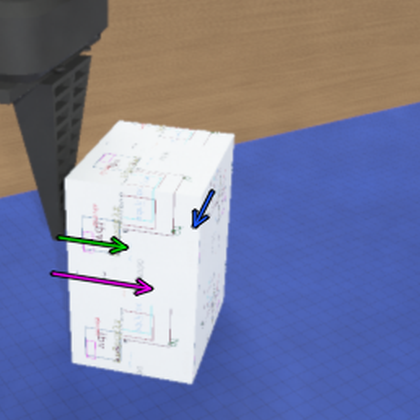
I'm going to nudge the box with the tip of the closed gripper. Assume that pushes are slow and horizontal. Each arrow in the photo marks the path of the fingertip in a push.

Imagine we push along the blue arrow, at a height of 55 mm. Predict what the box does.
It slides, and turns clockwise by about 15° (seen from above).
